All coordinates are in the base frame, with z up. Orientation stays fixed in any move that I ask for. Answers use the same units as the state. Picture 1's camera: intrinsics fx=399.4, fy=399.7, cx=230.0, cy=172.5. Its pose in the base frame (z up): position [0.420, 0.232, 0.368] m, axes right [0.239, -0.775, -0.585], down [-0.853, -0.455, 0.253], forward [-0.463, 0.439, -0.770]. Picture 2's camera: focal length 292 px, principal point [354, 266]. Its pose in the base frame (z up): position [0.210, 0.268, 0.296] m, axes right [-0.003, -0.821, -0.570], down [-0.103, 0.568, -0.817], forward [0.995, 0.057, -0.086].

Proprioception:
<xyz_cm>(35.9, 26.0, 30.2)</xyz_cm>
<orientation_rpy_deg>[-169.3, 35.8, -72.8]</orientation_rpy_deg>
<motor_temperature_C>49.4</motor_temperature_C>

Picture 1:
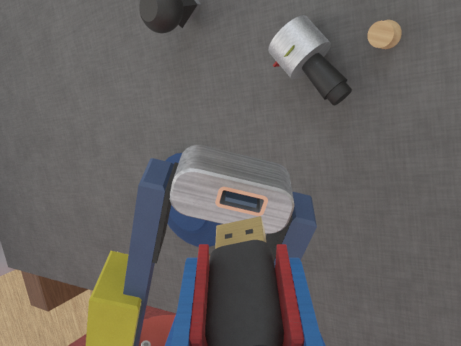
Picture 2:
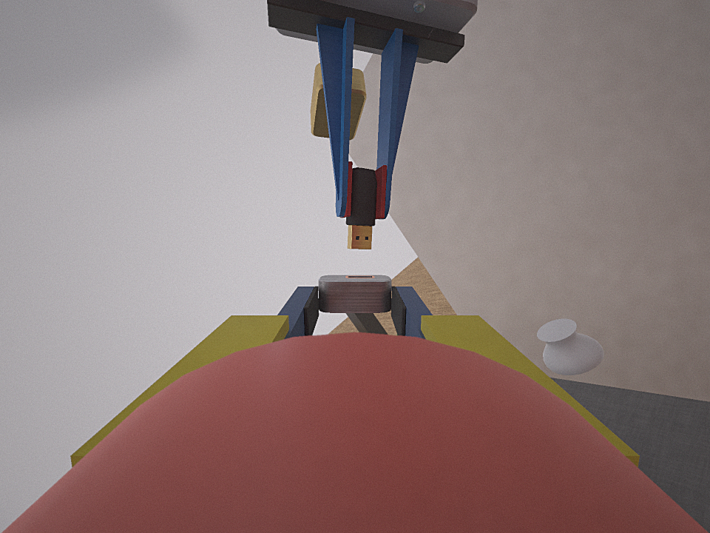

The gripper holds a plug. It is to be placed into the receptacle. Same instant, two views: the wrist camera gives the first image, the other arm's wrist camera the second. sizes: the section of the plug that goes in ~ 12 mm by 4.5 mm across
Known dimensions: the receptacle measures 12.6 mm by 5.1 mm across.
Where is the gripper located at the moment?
(35.9, 26.0, 30.2)
